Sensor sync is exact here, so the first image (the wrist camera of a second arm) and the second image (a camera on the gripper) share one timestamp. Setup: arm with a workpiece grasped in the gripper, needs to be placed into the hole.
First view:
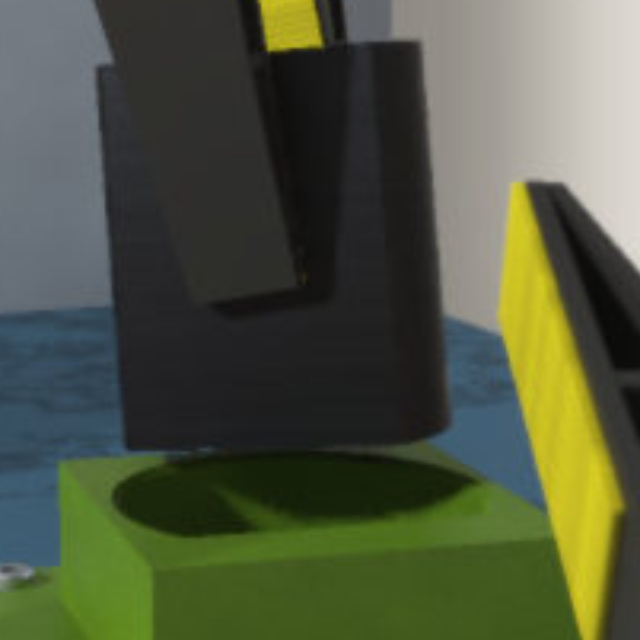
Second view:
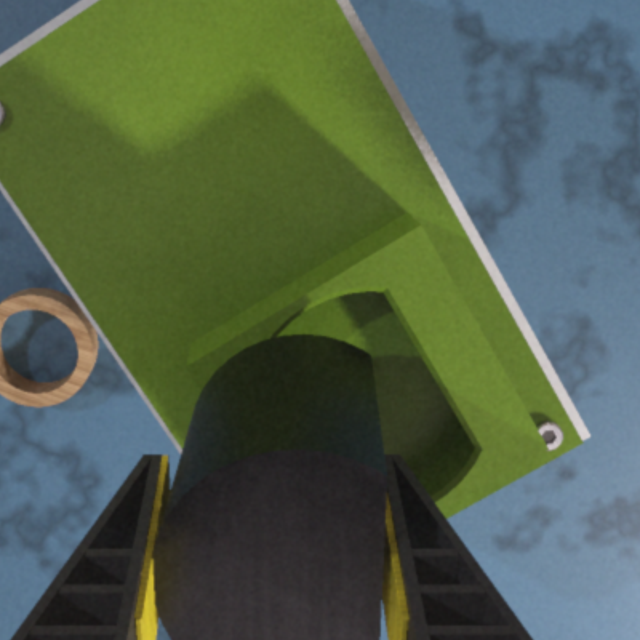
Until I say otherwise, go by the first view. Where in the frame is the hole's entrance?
(301, 495)

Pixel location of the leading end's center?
(287, 432)

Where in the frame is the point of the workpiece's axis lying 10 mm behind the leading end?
(280, 349)

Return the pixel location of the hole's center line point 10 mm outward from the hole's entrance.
(301, 408)

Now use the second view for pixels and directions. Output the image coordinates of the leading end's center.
(303, 441)

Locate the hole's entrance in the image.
(369, 408)

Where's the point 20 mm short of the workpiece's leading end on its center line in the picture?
(301, 495)

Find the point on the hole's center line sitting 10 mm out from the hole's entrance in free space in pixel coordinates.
(375, 426)

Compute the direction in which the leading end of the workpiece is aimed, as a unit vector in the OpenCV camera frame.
[0.04, -0.37, 0.93]

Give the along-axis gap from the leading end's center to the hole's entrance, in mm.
4.3

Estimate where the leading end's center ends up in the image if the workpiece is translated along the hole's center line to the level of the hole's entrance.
(302, 433)

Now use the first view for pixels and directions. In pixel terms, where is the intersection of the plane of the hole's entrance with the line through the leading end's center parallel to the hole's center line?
(287, 467)

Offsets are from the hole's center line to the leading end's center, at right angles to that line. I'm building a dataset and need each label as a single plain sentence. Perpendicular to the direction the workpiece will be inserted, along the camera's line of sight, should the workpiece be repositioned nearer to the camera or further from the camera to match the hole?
It should be repositioned nearer to the camera.

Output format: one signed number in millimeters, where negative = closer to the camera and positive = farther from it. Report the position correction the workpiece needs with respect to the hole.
-12.7

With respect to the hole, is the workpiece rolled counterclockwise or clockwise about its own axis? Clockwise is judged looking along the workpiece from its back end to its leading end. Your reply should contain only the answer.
clockwise

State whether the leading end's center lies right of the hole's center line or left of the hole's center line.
left

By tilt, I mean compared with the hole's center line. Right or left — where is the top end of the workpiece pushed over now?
It is pushed over to the left.

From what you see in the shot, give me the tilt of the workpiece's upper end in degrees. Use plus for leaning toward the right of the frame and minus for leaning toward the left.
-4°

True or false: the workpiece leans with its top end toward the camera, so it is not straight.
False

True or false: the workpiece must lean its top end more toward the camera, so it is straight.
True
